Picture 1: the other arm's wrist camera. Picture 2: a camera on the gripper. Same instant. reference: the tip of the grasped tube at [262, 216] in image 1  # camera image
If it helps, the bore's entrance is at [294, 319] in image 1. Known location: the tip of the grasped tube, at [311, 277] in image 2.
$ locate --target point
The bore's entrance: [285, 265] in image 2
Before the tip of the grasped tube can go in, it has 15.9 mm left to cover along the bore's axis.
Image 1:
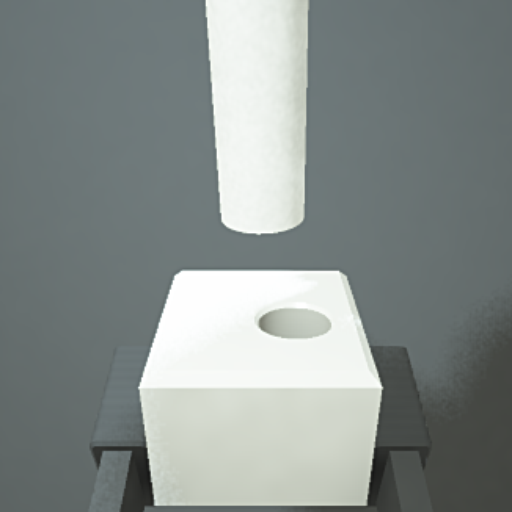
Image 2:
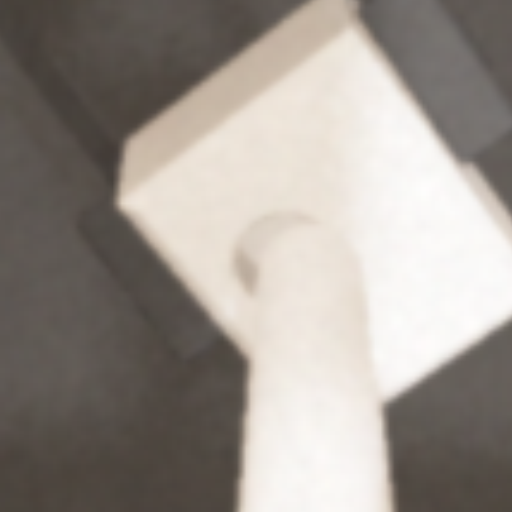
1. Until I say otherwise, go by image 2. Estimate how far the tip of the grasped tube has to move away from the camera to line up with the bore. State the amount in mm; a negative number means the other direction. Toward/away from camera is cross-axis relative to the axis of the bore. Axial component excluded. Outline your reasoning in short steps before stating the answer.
Image 2: leading end at [311, 277], bore at [285, 265]
Image 1: leading end at [262, 216], bore at [294, 319]
Let g be the gap along the axis, d the offset away from image 2's camera, and s the offset to the right in image 2
s ≈ 2.4 mm
In image 2 it looks 1.3 mm out along the axis: 0.37 g + 0.93 d - 0.02 s = 1.3
In image 1 it looks 12.7 mm out along the axis: 0.89 g + 0.4 d + 0.21 s = 12.7
Solving: g = 15.9 mm, d = -4.9 mm
Answer: +4.9
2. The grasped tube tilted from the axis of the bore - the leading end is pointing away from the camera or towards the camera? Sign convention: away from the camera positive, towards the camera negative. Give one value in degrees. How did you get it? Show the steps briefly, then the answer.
Leading end at [311, 277]
30 mm back along its center line: [313, 386]
If it were straight, that would be at [327, 418]
The difference has a component of 32.2 px towards the camera
At about 11.15 px/mm, that's 32.2 / 11.15 = 2.9 mm
Its back end leans asin(2.9 / 30) = 6° that way, so its leading end points away from the camera
Answer: +6
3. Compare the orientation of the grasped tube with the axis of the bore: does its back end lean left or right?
Left
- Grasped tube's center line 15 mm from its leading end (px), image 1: [259, 84]
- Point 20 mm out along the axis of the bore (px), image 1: [299, 176]
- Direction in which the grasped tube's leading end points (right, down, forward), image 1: [0.03, 0.79, 0.61]
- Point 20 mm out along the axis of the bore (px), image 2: [292, 344]
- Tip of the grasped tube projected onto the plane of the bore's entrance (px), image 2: [305, 218]
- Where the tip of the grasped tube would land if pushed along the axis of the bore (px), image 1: [262, 329]
